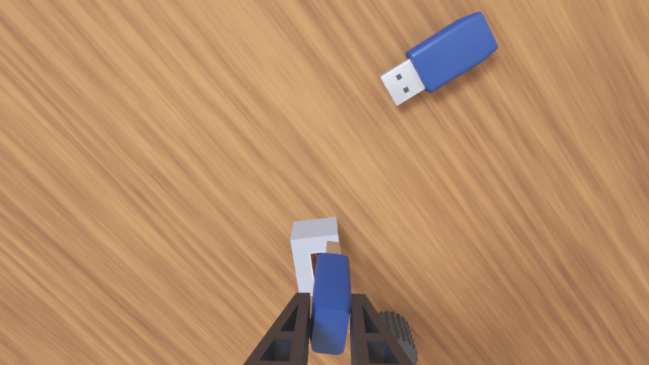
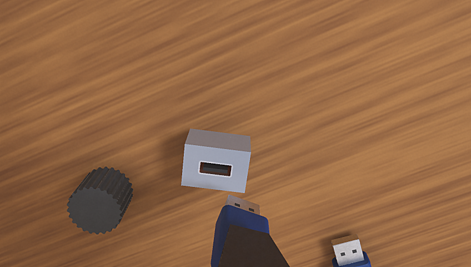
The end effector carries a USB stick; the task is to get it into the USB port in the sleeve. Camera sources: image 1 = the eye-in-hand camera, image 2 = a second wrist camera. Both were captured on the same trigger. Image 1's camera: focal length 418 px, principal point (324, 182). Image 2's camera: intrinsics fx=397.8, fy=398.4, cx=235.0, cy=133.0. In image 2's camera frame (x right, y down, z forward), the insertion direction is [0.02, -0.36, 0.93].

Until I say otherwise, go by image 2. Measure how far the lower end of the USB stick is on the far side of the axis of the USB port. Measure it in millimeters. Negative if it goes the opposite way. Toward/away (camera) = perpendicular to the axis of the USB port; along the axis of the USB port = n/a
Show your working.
Image 2: tip at (242, 204), USB port at (215, 169)
Image 1: tip at (331, 256), USB port at (318, 266)
Let g be the gap along the axis, d the offset away from image 2's camera, and s the offset to the right in image 2
s ≈ 11.0 mm
In image 2 it looks 11.4 mm out along the axis: 0.45 g + 0.89 d - 0.07 s = 11.4
In image 1 it looks -3.6 mm out along the axis: 0.5 g - 0.18 d - 0.85 s = -3.6
Solving: g = 13.9 mm, d = 6.6 mm
So: 6.6

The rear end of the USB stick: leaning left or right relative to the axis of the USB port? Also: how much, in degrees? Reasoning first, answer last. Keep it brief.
Tip at (242, 204)
10 mm back along its center line: (242, 219)
If it were straight, that would be at (242, 220)
The difference has a component of 0.3 px left
At about 2.94 px/mm, that's 0.3 / 2.94 = 0.1 mm
Its rear end leans asin(0.1 / 10) = 1° that way, so its tip points right
So: 1° left

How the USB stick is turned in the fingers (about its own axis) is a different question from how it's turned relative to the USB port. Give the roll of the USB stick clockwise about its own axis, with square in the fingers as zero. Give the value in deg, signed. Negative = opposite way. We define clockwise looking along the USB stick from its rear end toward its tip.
6

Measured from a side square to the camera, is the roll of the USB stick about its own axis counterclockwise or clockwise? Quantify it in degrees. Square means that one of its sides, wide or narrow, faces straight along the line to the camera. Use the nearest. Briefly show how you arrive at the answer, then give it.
Across its tip, its midline runs from (226, 199) to (257, 209)
Square to the camera, that would run from (225, 204) to (258, 204)
So it's rolled about 20° clockwise
So: 20° clockwise

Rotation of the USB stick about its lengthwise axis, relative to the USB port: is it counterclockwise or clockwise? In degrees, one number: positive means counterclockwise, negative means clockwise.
-13
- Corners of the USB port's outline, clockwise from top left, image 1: (310, 253), (322, 252), (326, 279), (314, 281)
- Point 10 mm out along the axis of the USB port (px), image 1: (317, 281)
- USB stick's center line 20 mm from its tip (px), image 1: (330, 289)
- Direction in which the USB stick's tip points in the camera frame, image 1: [0.02, -0.33, 0.94]
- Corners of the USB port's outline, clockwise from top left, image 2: (200, 161), (231, 165), (230, 176), (199, 172)
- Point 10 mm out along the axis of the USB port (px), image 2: (213, 181)
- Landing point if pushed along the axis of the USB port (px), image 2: (242, 186)
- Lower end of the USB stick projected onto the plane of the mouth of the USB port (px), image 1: (330, 238)
